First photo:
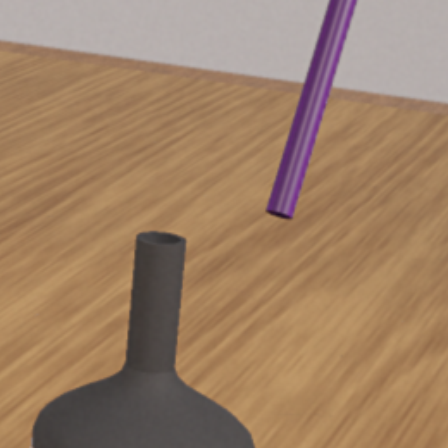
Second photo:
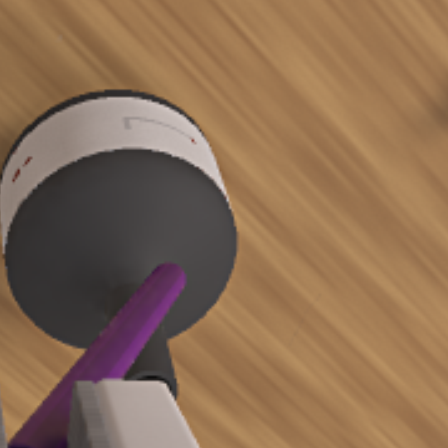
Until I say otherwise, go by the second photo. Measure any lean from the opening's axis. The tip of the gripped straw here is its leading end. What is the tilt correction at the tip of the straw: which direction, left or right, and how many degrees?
Left, 10°
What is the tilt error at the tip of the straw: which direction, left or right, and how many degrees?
Right, 10°
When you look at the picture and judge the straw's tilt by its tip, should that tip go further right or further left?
The tip should go further left.
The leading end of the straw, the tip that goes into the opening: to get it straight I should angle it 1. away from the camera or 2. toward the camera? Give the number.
2
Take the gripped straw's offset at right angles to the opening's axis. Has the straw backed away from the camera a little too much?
No
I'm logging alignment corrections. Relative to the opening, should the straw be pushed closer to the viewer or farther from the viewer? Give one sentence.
It should be pushed farther from the viewer.
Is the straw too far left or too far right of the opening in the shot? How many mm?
Right, 8.3 mm
